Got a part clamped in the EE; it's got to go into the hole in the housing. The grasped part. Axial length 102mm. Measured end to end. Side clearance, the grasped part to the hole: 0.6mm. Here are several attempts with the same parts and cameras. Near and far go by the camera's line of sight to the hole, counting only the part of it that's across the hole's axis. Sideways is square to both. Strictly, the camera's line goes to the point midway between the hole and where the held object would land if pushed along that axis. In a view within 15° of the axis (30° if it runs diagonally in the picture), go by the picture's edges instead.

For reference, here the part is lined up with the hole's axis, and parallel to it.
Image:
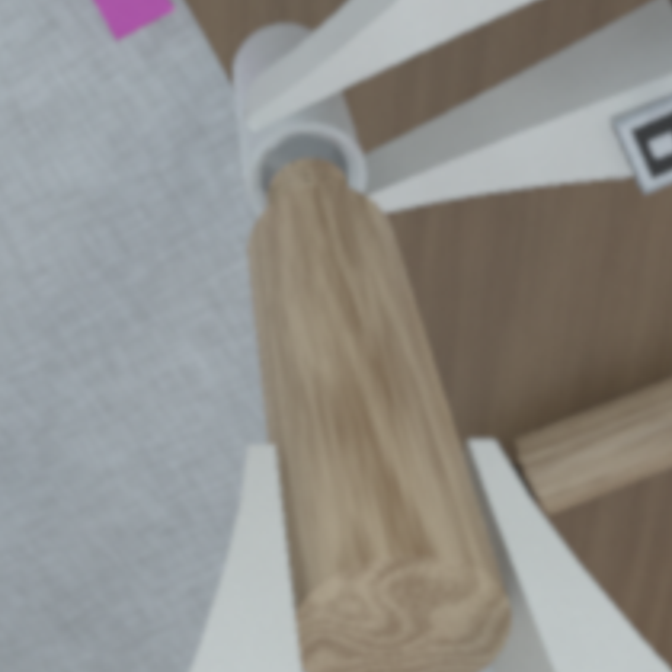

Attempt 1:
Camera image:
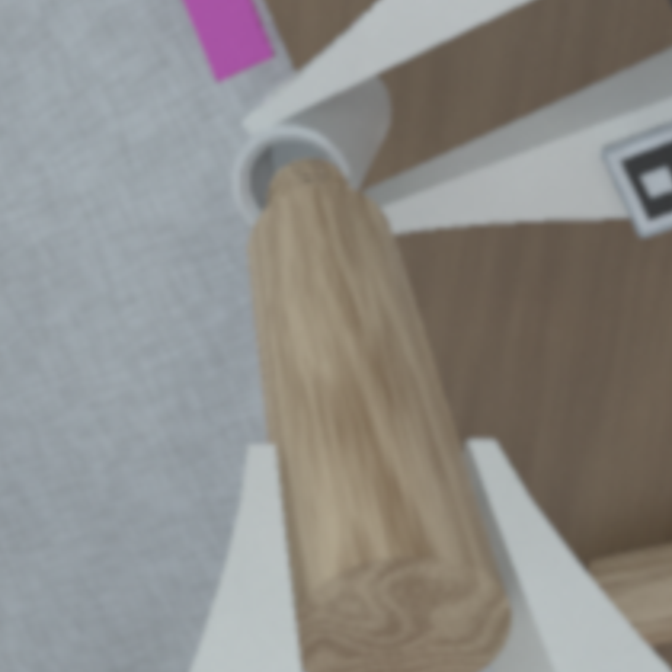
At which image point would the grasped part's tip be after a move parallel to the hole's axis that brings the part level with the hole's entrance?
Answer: (311, 190)

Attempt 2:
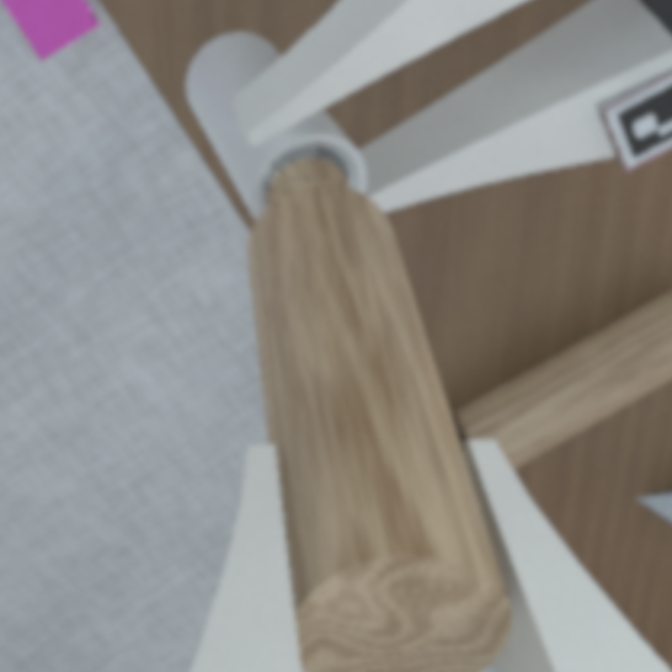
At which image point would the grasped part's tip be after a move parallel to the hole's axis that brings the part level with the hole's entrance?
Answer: (301, 184)

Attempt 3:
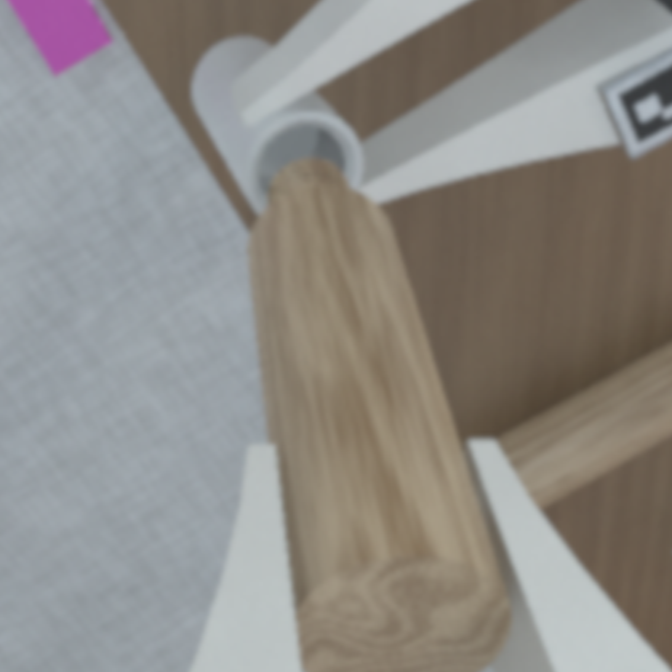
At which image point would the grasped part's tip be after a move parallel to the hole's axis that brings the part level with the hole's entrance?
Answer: (302, 186)
